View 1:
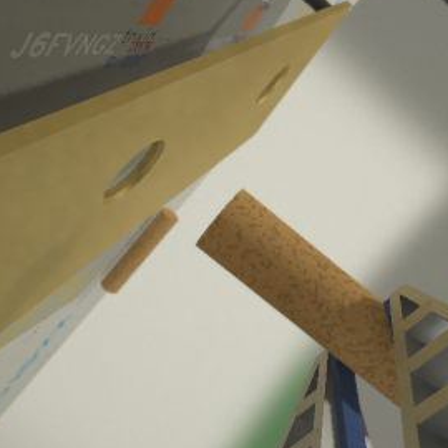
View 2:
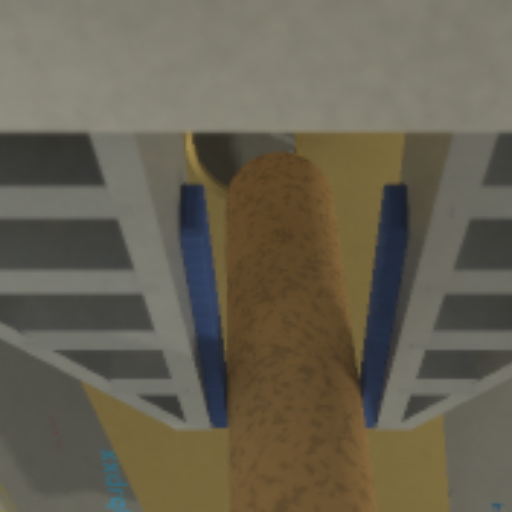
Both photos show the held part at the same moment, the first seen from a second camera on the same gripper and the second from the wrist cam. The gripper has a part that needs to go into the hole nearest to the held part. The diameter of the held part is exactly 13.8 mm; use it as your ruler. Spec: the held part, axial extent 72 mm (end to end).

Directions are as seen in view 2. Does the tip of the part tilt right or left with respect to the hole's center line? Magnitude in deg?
Left, 2 deg
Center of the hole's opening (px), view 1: x=134, y=172
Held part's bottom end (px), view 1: x=219, y=216
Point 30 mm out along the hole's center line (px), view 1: x=255, y=276
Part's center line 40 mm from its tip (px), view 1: x=381, y=347
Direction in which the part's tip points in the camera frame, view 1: [-0.77, -0.63, -0.08]
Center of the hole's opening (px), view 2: x=244, y=144
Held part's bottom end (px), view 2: x=279, y=209
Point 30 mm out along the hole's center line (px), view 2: x=240, y=263
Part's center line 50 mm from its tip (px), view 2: x=300, y=485
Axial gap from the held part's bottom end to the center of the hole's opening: 17.5 mm
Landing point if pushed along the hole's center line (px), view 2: x=278, y=144
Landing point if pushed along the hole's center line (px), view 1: x=147, y=154
